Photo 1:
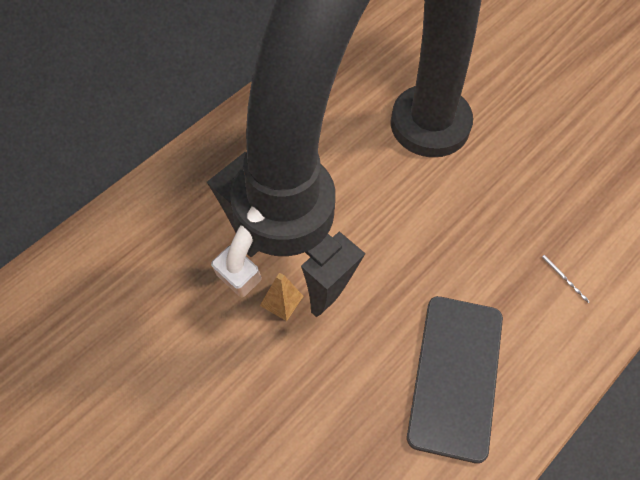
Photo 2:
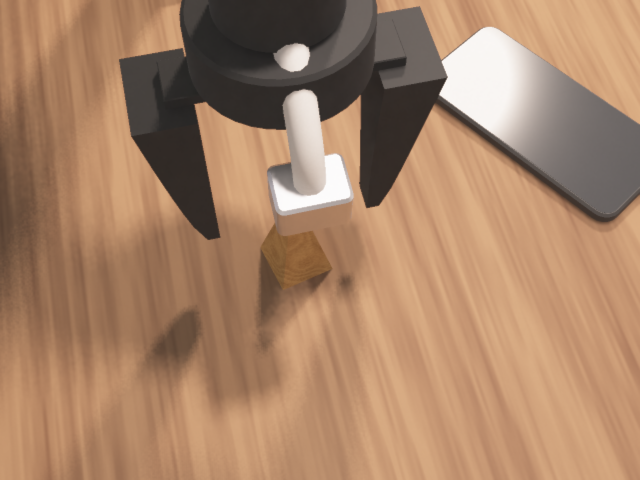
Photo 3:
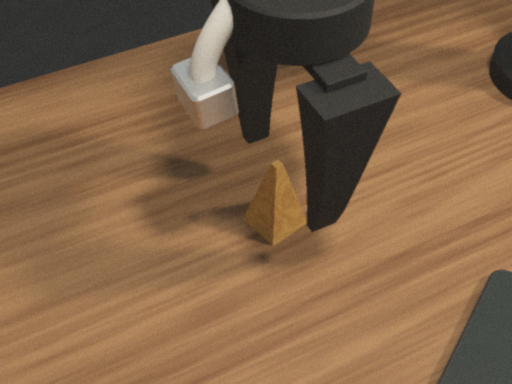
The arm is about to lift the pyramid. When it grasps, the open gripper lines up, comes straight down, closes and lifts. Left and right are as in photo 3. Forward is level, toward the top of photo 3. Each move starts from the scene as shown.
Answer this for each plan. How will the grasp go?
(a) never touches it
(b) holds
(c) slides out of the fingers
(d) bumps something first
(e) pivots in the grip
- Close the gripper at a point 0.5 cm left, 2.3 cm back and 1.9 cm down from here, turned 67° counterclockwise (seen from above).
c
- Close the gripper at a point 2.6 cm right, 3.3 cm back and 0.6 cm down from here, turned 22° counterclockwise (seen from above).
d
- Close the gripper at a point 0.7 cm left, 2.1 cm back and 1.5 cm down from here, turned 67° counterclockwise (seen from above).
c
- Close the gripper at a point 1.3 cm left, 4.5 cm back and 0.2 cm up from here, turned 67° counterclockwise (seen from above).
a
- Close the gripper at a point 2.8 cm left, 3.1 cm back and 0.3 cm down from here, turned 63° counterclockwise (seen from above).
a
